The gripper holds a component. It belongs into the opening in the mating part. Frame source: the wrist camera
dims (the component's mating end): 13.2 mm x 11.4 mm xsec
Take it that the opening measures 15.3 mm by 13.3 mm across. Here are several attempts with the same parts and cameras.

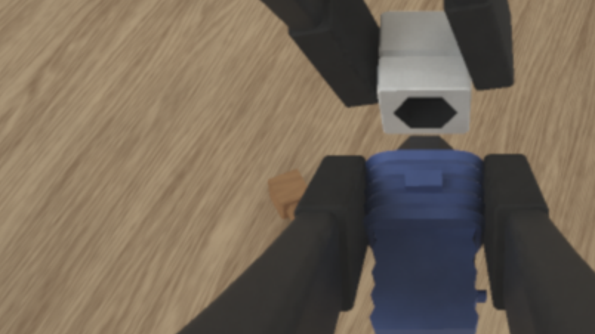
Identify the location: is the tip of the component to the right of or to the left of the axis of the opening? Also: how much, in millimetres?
0 mm
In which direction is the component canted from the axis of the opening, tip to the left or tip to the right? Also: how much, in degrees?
0.0°
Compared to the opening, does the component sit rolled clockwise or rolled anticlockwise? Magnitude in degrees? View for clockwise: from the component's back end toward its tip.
0.0°
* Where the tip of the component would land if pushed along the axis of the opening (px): (425, 113)
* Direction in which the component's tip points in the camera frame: [-0.01, -0.90, 0.43]

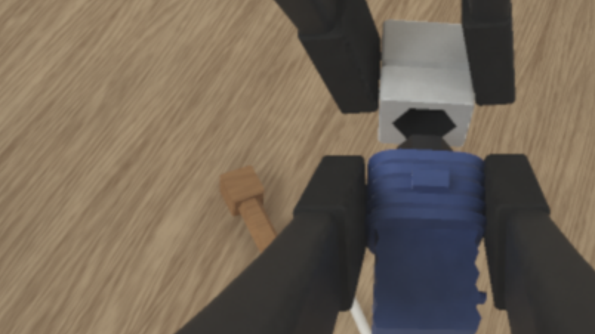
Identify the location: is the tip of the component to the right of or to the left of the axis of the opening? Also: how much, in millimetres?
0 mm
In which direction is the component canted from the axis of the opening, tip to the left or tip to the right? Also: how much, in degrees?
0.0°
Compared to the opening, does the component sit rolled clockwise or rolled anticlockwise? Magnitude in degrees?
0.0°
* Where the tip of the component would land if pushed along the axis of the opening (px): (425, 125)
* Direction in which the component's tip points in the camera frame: [-0.01, -0.90, 0.43]

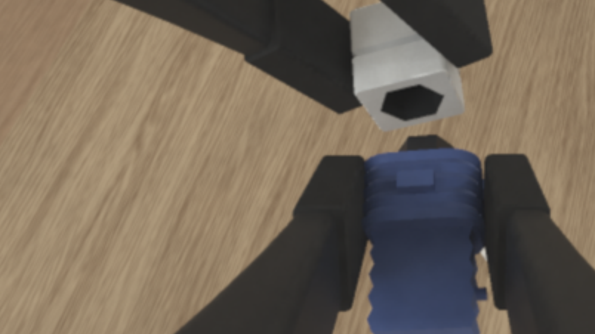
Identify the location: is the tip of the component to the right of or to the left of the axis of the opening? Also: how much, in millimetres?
2 mm right
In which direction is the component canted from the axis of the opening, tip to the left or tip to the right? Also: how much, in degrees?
5.5° right
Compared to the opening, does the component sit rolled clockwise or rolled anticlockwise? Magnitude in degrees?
8.0° clockwise
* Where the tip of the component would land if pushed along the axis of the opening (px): (422, 115)
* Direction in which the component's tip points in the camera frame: [-0.01, -0.90, 0.43]

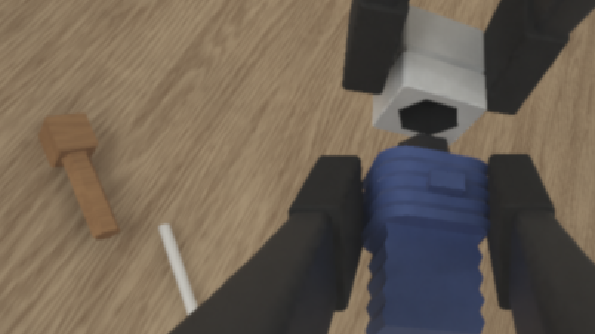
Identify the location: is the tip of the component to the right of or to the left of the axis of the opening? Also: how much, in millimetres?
1 mm left
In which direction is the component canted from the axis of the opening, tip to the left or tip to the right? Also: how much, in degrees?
0.0°
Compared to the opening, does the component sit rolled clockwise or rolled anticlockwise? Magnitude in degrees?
7.0° anticlockwise
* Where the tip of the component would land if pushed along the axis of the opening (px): (424, 123)
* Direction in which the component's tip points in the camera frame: [-0.01, -0.90, 0.43]

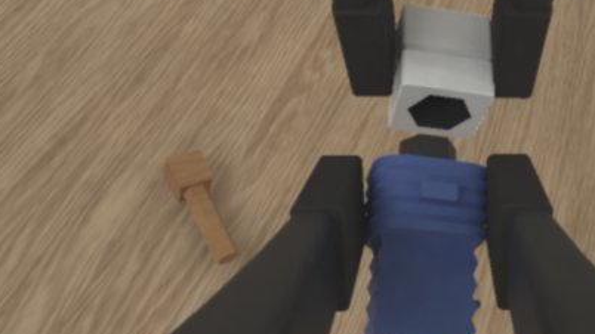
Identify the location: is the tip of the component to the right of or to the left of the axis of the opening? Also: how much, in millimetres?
3 mm left
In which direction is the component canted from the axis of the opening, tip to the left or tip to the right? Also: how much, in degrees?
3.0° right
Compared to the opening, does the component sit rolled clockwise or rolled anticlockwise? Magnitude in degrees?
0.1° clockwise
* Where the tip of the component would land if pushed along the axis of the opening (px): (428, 116)
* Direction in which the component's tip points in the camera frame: [0.04, -0.96, 0.29]

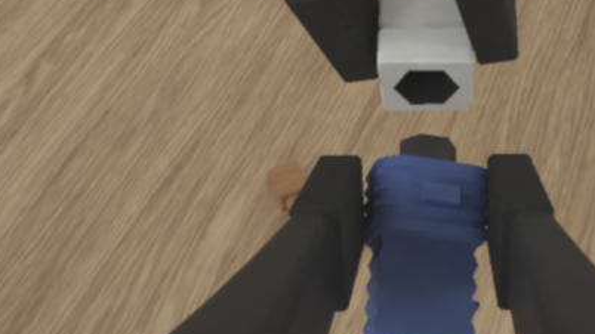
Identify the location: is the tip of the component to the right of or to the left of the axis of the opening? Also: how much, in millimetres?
1 mm right
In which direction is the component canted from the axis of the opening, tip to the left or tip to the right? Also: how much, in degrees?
3.2° right
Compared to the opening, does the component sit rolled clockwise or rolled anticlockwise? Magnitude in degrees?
15.9° clockwise
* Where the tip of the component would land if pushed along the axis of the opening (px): (428, 98)
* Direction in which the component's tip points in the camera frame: [0.05, -0.96, 0.27]

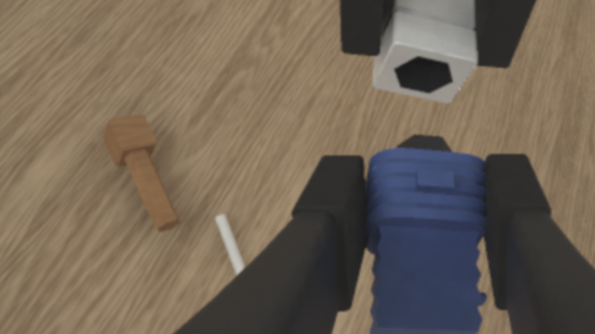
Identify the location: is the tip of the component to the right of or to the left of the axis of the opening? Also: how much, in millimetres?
0 mm
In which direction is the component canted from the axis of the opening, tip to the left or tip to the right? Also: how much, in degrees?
0.0°
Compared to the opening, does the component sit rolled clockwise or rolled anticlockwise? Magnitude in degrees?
10.5° anticlockwise
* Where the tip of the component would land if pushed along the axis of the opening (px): (424, 73)
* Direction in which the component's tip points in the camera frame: [-0.01, -0.90, 0.43]

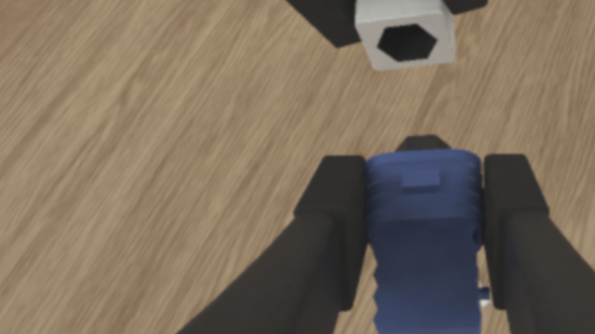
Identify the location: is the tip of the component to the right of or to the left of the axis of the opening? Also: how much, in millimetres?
4 mm right
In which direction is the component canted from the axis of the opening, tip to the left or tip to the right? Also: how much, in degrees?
2.0° left
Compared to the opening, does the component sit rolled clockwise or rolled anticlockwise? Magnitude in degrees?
7.4° clockwise
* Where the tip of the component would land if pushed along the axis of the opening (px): (423, 52)
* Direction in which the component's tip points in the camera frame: [-0.04, -0.90, 0.43]
